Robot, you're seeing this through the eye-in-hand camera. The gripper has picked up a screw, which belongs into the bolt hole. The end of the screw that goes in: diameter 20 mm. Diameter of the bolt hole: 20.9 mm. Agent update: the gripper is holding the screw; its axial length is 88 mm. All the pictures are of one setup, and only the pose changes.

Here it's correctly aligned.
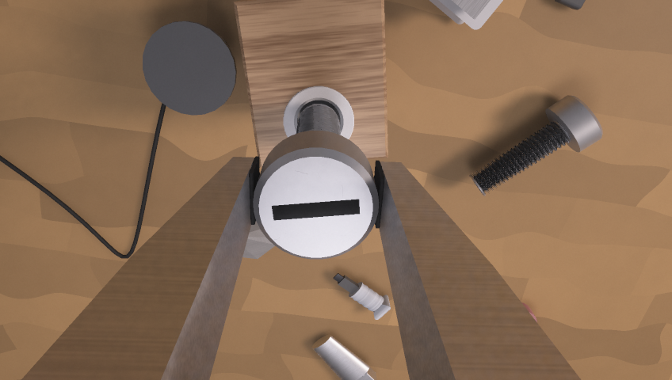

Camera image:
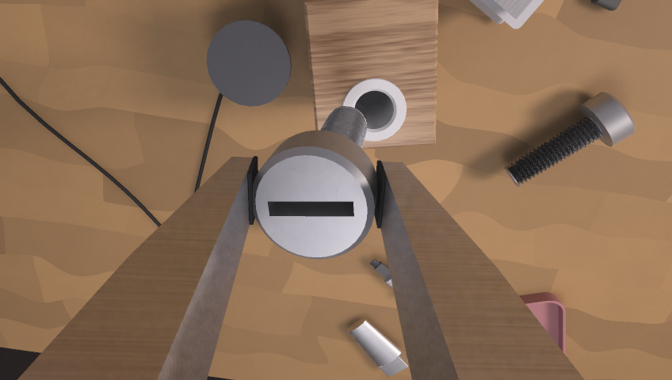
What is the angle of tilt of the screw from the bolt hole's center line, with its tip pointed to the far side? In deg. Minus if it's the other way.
2
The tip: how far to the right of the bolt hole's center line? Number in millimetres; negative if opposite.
-14.3
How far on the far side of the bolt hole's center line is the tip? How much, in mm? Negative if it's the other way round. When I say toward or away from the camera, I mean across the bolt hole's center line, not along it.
-2.2
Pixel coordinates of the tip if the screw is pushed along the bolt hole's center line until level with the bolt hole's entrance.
(346, 110)
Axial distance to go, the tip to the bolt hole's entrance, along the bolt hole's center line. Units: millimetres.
28.1 mm

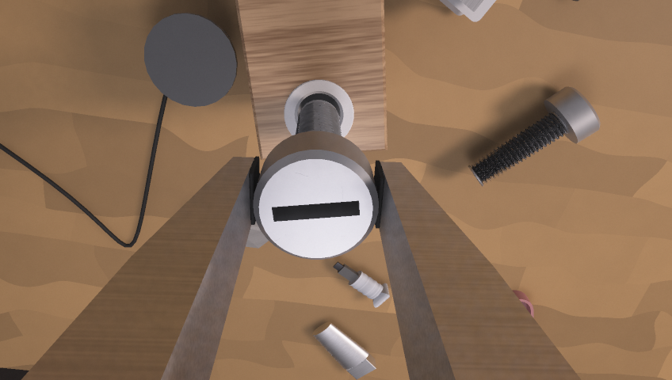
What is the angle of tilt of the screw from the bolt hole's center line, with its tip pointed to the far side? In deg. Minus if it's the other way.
0
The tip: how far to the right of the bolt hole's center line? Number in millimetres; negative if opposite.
0.0
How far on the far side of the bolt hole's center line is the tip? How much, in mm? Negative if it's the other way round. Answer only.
0.0
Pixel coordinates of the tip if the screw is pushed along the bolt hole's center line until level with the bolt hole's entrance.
(319, 115)
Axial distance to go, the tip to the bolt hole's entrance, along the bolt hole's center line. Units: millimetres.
6.4 mm

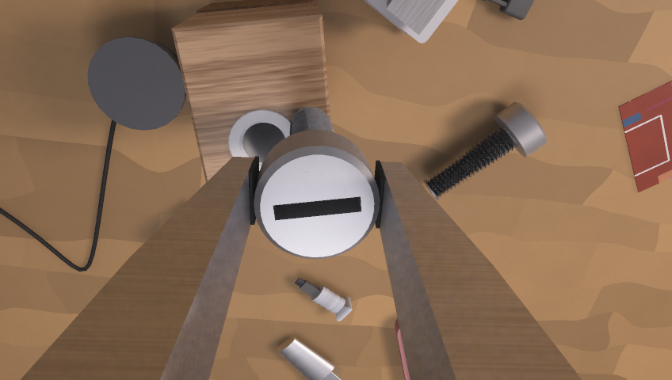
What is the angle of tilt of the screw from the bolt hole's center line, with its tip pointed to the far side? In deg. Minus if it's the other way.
3
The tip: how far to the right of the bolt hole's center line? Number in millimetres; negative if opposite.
21.9
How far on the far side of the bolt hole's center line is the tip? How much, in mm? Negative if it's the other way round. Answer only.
-10.1
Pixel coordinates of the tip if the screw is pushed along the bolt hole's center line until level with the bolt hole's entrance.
(310, 126)
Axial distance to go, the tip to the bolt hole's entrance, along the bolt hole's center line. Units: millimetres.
0.6 mm

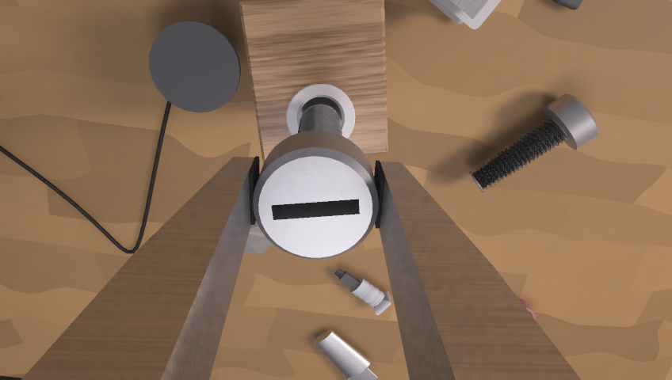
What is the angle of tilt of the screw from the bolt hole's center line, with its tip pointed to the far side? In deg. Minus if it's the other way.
0
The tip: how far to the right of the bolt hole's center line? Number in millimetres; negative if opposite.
0.0
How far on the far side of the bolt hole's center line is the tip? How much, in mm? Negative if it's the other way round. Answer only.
0.0
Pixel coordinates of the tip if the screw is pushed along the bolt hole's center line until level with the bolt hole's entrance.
(320, 118)
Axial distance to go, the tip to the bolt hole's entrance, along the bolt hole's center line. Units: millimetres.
8.9 mm

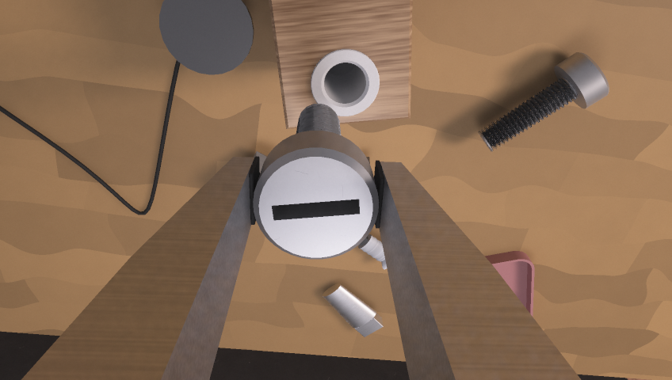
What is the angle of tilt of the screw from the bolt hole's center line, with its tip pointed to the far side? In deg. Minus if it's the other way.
6
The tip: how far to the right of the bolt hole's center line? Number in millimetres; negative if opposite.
-14.9
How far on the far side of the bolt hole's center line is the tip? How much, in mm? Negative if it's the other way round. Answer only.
11.4
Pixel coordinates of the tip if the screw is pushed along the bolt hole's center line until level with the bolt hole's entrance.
(318, 109)
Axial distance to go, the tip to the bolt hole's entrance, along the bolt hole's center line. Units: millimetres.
17.1 mm

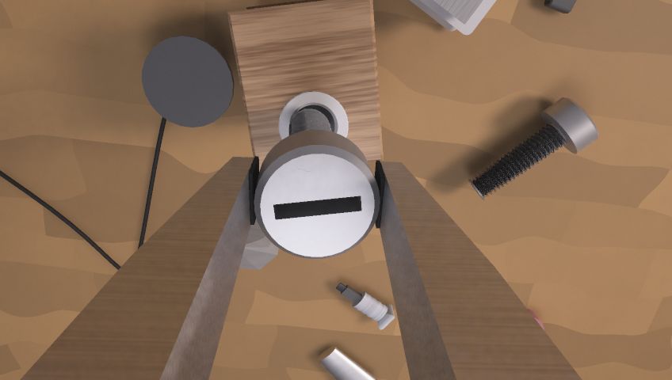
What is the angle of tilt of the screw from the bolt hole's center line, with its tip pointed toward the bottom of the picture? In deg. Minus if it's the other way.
0
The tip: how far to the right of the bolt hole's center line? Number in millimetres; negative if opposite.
-1.8
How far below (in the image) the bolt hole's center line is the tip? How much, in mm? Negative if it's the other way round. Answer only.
-0.5
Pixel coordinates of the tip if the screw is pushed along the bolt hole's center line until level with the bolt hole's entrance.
(309, 125)
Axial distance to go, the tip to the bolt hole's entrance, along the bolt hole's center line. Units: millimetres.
4.5 mm

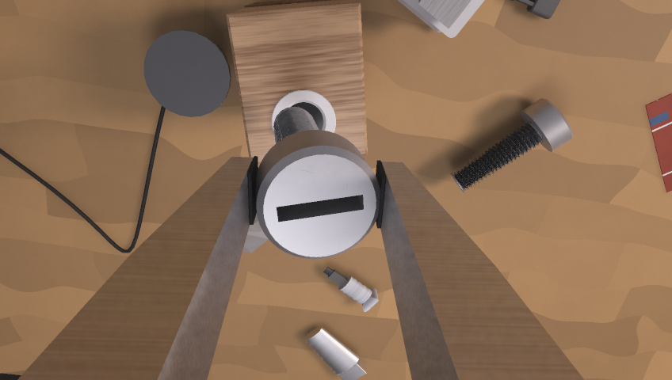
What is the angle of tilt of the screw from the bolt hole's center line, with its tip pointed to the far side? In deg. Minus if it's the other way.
2
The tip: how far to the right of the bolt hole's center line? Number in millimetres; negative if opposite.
-4.4
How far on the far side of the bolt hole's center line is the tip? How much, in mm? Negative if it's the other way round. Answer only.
-4.2
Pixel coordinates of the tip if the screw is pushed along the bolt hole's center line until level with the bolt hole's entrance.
(296, 113)
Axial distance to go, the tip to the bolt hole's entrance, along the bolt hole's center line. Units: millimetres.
23.9 mm
